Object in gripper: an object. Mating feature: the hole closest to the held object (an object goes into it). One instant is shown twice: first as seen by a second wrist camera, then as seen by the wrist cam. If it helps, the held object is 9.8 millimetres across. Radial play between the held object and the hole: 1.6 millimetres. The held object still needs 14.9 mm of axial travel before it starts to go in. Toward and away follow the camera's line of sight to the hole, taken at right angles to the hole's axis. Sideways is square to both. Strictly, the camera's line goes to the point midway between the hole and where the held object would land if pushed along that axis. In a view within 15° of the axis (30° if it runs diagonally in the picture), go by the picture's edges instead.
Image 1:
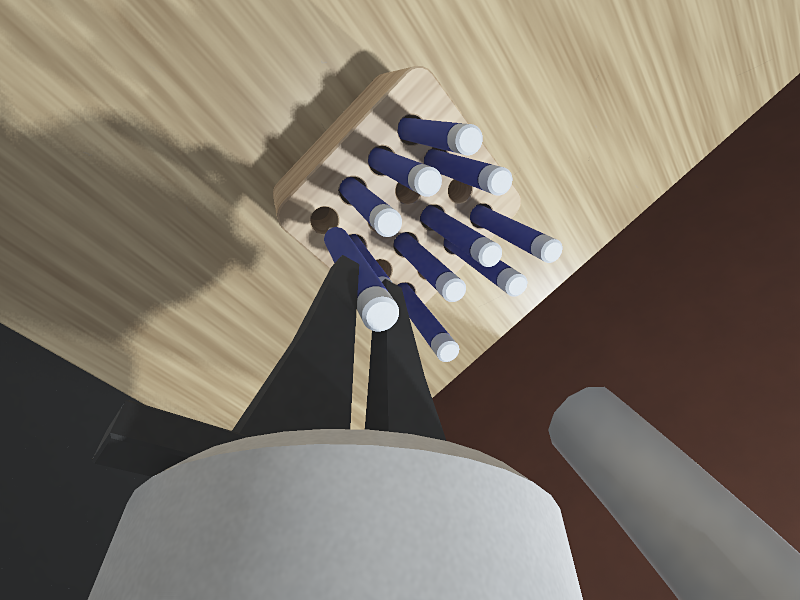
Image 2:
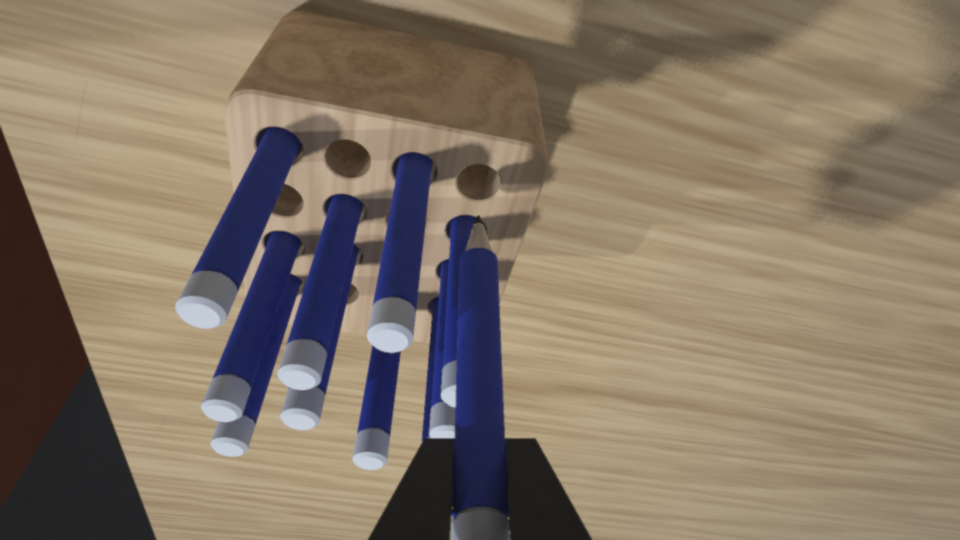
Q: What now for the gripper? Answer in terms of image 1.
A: It's lined up and straight, so push it straight in.
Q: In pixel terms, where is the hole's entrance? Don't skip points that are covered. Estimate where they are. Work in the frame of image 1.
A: (324, 220)
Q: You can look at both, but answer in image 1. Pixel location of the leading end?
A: (329, 228)
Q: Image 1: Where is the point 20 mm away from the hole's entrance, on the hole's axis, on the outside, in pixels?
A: (331, 231)
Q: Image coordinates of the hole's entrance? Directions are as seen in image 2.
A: (478, 183)
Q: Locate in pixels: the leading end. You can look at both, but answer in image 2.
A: (478, 216)
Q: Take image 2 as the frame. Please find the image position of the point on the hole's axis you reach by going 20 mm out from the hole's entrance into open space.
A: (478, 227)
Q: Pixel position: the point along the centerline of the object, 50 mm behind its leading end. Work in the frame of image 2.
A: (479, 365)
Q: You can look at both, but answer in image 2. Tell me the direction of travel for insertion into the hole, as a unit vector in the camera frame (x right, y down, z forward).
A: [0.00, -0.70, 0.71]
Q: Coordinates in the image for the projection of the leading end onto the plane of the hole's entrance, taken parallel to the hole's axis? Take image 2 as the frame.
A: (478, 184)
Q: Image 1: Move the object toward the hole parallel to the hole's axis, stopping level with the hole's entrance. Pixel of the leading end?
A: (325, 220)
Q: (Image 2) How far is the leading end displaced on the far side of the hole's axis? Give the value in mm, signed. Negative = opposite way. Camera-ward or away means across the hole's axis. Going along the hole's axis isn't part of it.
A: 0.4
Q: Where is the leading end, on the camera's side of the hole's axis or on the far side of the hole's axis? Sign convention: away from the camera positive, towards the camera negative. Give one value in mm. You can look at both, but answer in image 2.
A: 0.4
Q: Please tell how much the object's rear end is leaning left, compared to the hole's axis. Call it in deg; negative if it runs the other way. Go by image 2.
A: 0
